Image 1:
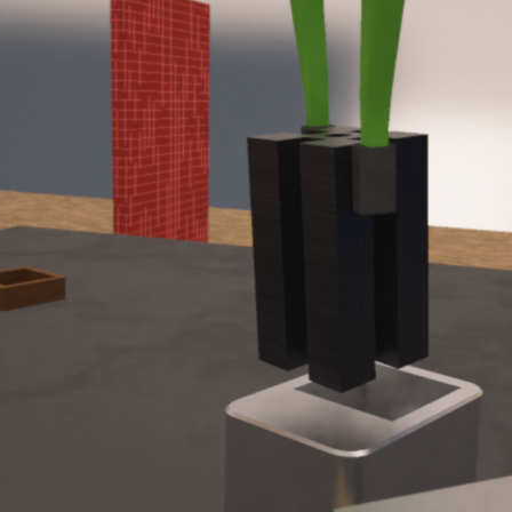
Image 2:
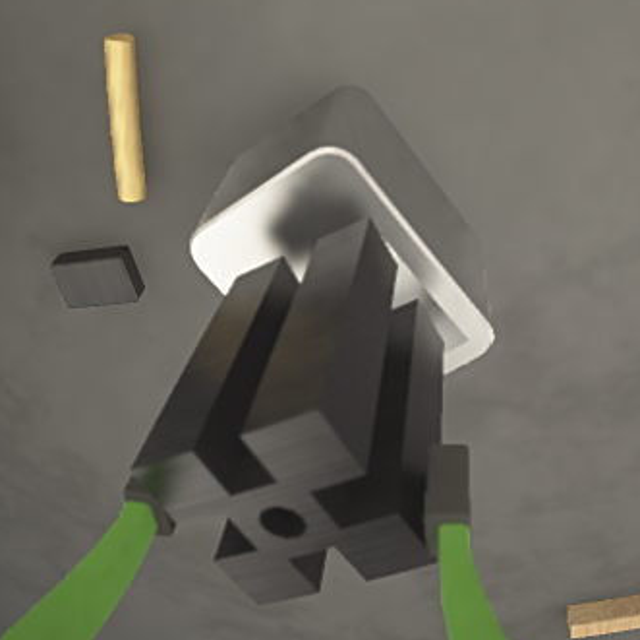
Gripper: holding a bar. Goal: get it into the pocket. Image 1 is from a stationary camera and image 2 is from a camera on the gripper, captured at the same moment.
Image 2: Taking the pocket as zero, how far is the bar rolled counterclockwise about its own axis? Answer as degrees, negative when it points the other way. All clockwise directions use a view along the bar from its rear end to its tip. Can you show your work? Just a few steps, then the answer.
Across its tip, its midline runs from [276, 336] to [408, 282]
Matched to the pocket, that would run from [281, 343] to [402, 274]
So it's rolled about 8° clockwise
Answer: -8
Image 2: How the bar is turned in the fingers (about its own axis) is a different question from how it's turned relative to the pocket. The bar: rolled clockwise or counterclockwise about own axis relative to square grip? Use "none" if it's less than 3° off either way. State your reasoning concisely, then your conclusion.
Across its tip, its midline runs from [276, 336] to [408, 282]
Square in the fingers, that would run from [265, 308] to [417, 311]
So it's rolled about 26° counterclockwise
Answer: counterclockwise
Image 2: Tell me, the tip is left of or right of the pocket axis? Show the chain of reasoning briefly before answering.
Tip at [339, 310], pocket at [366, 325]
Gap along the axis ≈ 10.1 mm
Pushed straight in, it lands at [344, 282]
Its miss has a component of 27.3 px left
Scale that way ≈ 4.8 px/mm
Offset = 27.3 / 4.8 = 5.7 mm
Answer: left
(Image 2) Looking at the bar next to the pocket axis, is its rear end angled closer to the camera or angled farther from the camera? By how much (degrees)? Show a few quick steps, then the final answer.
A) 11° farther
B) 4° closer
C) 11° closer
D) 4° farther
Tip at [339, 310]
50 mm back along its center line: [290, 494]
If it were straight, that would be at [308, 513]
The difference has a component of 15.3 px closer to the camera
At about 4.36 px/mm, that's 15.3 / 4.36 = 3.5 mm
Its rear end leans asin(3.5 / 50) = 4° that way, so its tip points farther from the camera
Answer: B
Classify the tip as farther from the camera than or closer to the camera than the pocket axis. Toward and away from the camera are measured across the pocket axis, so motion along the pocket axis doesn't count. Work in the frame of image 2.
closer
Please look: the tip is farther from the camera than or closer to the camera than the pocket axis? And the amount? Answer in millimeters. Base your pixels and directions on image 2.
10.3 mm closer
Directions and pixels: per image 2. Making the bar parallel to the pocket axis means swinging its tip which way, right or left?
left
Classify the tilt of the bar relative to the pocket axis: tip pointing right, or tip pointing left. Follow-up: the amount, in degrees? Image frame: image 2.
3° right
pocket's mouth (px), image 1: [378, 388]
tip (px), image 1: [343, 358]
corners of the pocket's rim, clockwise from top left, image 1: [292, 388], [367, 360], [462, 387], [392, 421]
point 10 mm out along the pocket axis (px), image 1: [380, 351]
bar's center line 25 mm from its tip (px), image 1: [341, 261]
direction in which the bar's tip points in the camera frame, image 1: [0.02, 0.97, 0.24]
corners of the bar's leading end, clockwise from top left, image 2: [236, 276], [370, 216], [444, 342], [314, 391]
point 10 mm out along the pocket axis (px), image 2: [363, 355]
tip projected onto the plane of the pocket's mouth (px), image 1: [342, 396]
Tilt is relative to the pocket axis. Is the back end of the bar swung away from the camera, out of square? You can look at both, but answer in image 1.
No
